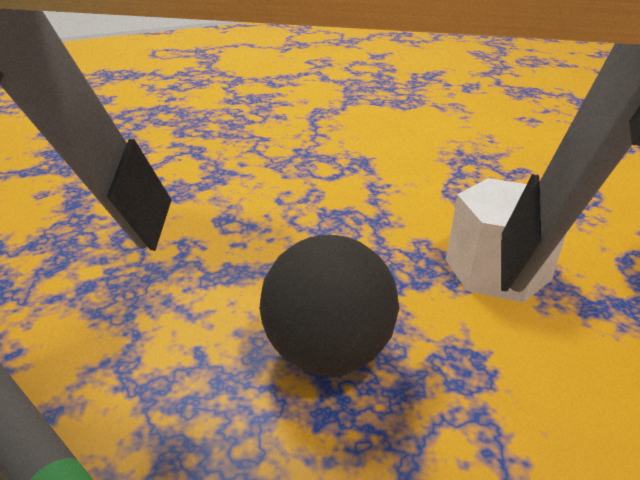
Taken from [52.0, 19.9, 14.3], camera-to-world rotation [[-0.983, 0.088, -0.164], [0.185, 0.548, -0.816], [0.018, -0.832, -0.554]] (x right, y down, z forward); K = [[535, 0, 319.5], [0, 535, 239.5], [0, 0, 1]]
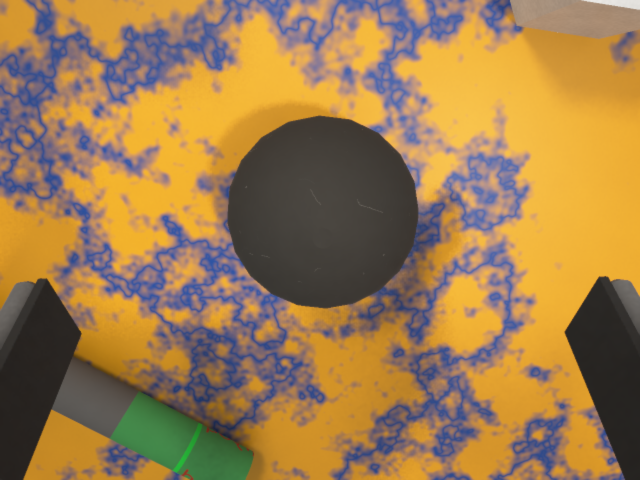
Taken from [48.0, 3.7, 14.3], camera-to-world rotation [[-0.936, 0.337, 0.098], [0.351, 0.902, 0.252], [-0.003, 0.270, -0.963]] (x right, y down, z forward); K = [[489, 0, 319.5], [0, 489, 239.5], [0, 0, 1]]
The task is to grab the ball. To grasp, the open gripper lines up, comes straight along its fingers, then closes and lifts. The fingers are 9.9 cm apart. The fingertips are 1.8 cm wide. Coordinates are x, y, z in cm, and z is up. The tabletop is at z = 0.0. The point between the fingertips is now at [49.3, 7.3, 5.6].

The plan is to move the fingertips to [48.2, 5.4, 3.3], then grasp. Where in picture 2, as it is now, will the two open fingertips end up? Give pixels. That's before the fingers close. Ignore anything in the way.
[119, 180] and [554, 178]

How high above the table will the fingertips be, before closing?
3.3 cm

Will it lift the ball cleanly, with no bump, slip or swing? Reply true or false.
true

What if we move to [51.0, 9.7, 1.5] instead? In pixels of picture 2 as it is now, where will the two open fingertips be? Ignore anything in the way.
[124, 341] and [465, 340]

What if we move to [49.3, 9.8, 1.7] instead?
[179, 330] and [529, 328]
